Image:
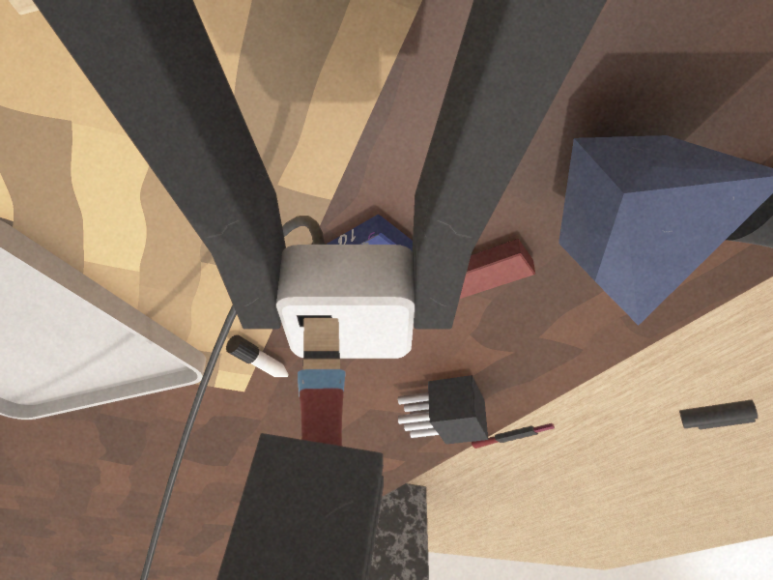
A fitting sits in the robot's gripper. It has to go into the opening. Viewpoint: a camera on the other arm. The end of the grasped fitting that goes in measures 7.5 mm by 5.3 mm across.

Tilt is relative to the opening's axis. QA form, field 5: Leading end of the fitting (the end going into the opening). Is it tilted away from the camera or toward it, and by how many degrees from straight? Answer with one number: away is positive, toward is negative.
5°
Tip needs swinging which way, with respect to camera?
Toward the camera.
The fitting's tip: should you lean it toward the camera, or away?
toward
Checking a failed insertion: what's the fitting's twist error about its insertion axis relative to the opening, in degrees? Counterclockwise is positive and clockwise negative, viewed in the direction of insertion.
-7°
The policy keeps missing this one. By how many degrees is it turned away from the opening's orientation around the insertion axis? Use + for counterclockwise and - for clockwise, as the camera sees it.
-7°
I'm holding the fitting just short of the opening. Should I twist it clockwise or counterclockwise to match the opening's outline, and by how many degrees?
Counterclockwise, 7 degrees.
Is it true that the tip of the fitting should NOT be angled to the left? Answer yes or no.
yes
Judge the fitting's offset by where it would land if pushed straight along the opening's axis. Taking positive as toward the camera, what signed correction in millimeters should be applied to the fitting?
-11 mm
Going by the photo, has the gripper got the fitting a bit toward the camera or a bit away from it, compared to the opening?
A bit toward the camera, 11 mm.
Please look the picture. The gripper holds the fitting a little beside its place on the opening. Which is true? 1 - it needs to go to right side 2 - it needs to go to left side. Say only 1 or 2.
2
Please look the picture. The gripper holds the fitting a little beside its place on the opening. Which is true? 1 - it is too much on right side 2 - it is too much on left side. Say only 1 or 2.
1
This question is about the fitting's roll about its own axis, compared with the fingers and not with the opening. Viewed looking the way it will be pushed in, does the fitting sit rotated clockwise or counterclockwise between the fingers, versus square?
clockwise
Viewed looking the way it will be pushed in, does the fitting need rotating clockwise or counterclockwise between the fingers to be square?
counterclockwise
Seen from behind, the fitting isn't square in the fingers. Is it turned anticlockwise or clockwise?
clockwise
